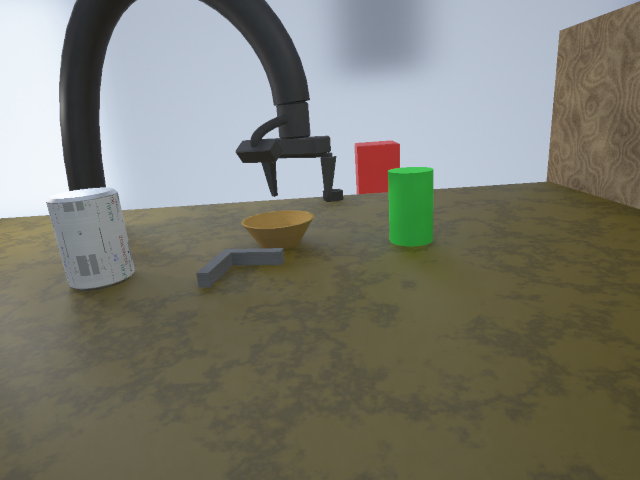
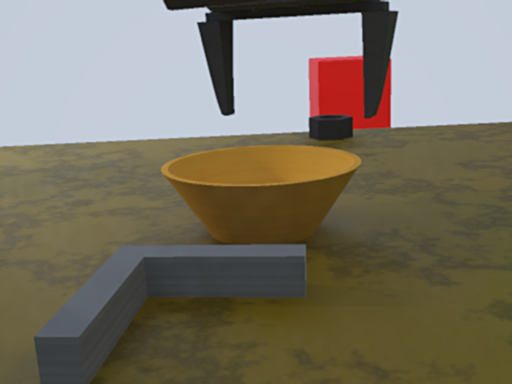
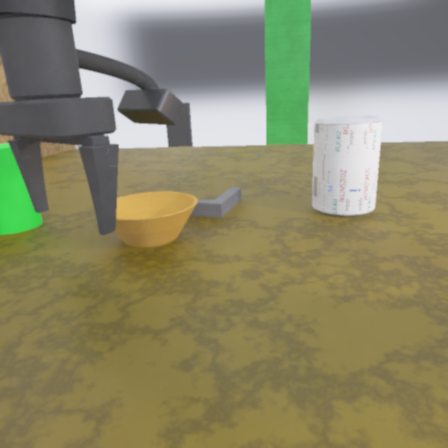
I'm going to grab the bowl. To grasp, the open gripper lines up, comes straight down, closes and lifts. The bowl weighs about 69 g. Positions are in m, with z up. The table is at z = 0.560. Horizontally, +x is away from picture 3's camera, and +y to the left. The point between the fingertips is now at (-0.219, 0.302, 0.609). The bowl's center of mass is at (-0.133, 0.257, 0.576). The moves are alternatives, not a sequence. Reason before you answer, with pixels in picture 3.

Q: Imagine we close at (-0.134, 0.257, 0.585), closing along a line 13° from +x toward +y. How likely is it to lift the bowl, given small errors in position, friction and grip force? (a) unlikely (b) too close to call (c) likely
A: Open fingertips: (146, 203) and (150, 230)
Their height above the table: 0.025 m
Way in: a finger hits the bowl at (145, 218).
Answer: a

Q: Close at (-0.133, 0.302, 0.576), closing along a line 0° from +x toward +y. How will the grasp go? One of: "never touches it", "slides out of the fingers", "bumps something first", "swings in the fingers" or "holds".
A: Open fingertips: (120, 211) and (93, 241)
Their height above the table: 0.016 m
Way in: clear.
The fingers overlap it by 0.021 m from their tips.
They meet a corner or a slope.
That's too steep for friction to hold.
Answer: slides out of the fingers
